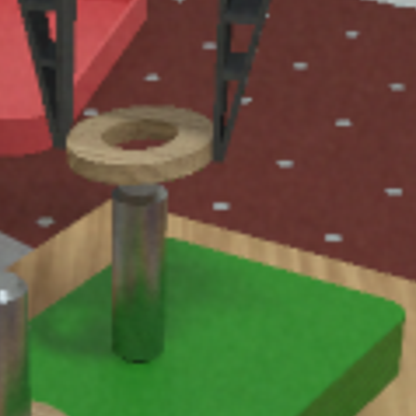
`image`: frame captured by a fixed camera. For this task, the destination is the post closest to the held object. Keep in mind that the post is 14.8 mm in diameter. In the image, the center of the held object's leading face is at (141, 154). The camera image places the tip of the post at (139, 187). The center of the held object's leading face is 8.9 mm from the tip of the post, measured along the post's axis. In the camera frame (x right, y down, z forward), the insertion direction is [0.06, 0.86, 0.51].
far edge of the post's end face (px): (139, 178)
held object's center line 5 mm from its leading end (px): (140, 136)
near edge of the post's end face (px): (139, 195)
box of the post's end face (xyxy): [119, 178, 160, 195]
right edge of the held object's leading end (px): (215, 149)
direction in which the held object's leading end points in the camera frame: [0.12, 0.86, 0.50]
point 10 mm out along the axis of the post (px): (140, 152)
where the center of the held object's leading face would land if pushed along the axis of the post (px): (141, 185)
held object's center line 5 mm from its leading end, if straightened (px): (141, 136)

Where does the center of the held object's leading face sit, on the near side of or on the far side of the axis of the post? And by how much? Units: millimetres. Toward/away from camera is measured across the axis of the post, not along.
far side, 1.3 mm

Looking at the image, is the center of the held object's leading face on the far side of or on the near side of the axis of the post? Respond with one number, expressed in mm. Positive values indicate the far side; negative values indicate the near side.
+1.3

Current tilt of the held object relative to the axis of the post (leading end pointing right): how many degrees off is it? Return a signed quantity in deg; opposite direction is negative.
+4

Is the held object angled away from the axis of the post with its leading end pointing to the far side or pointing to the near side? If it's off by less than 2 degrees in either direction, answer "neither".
neither
